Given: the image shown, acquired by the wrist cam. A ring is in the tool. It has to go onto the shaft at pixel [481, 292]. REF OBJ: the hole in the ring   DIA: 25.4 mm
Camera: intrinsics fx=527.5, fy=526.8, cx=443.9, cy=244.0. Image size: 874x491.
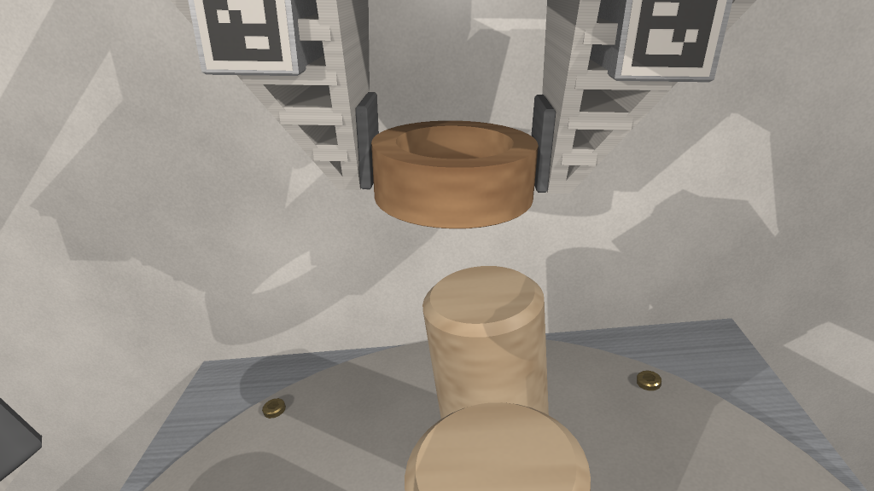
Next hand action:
Swing the ring's tail end 7° to the left, pivoting on its leading end. Move the ring 3.7 mm to the right and 20.3 mm nearer to the camera. Then guide it straight on.
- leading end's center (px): (453, 195)
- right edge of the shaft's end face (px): (534, 286)
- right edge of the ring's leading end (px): (531, 196)
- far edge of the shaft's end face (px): (478, 266)
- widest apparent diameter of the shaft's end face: 105 px
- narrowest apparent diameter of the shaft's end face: 57 px
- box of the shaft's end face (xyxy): [430, 265, 534, 323]
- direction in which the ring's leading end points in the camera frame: [-0.01, 0.89, 0.46]
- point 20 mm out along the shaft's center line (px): (472, 202)
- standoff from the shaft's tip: 13.5 mm
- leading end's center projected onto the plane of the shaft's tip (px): (459, 248)
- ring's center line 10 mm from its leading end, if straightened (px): (448, 153)
